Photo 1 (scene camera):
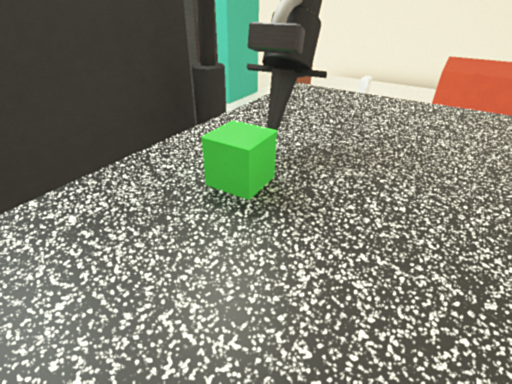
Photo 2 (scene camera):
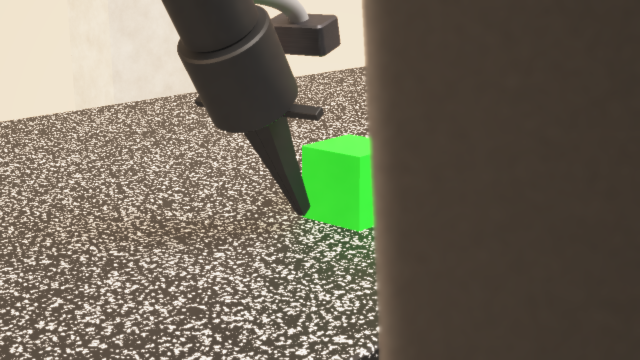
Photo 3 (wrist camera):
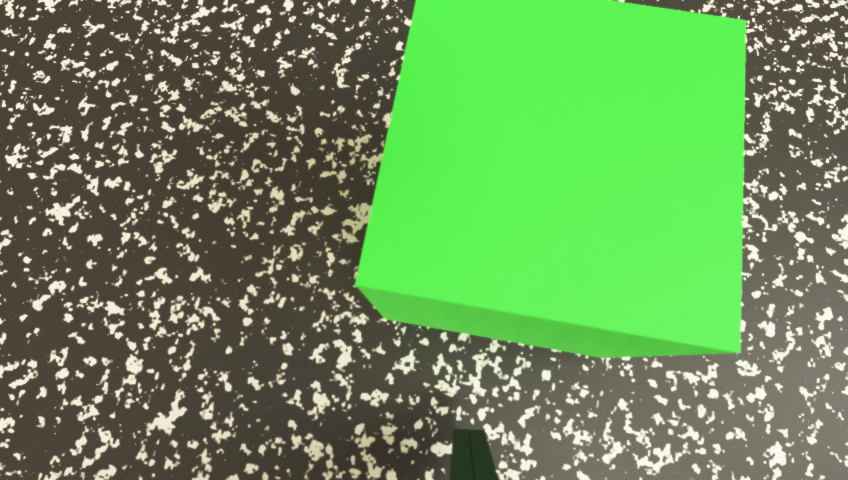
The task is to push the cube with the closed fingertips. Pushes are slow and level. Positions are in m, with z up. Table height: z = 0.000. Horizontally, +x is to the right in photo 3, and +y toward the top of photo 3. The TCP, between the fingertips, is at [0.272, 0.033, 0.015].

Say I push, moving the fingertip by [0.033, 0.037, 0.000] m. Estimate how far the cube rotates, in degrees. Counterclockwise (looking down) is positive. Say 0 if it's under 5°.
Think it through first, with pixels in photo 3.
The push goes from [466, 443] to [602, 277].
In photo 3, it goes mostly up.
The center of mass is at [528, 200]. Projected to the push's height, it's at [516, 218].
The push's line passes right of the center of mass.
Pushing up, right of the center of mass, turns it counterclockwise.
Answer: 29

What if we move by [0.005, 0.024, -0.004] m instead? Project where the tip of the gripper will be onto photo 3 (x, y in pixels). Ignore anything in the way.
[484, 333]

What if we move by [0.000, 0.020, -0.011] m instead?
[461, 350]

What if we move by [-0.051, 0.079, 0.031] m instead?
[218, 45]

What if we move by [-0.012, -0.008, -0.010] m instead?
[412, 475]
